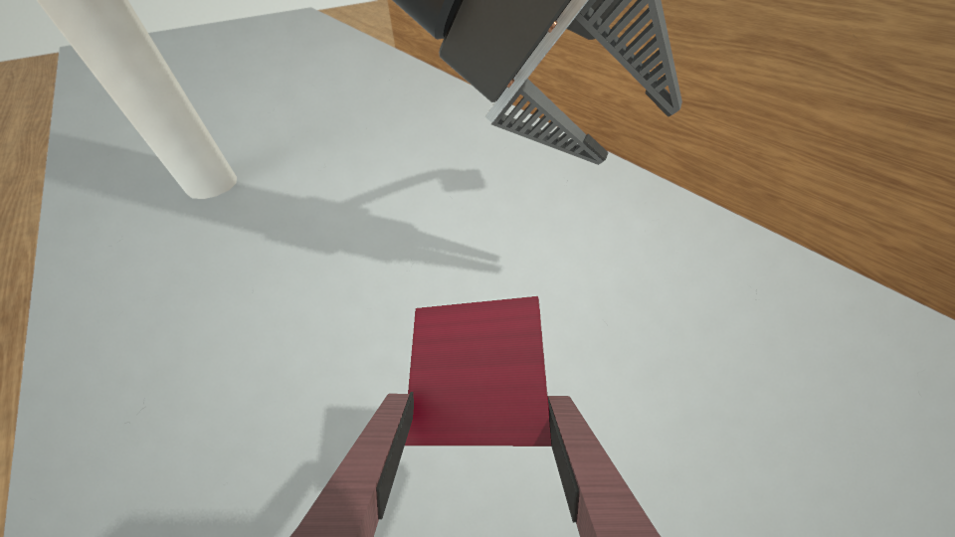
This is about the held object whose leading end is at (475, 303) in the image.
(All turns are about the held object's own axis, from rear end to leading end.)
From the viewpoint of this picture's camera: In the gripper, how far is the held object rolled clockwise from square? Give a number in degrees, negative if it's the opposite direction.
-15
